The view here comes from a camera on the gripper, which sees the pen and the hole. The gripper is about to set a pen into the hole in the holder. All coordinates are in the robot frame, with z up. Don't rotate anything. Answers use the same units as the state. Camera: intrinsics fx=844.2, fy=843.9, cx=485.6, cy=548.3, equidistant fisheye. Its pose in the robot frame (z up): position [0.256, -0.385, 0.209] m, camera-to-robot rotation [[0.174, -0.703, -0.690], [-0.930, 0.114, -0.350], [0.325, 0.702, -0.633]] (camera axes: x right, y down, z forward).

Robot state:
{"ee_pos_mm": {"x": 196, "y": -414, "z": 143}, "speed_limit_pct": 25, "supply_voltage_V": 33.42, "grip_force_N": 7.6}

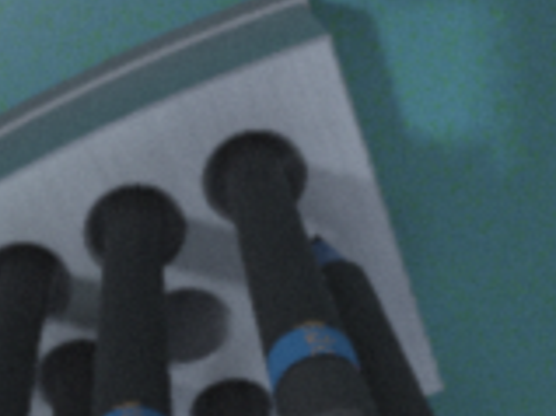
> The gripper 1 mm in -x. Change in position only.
{"x": -1, "y": 0, "z": 0}

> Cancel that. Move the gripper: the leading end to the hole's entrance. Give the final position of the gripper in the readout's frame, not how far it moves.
{"x": 172, "y": -390, "z": 133}
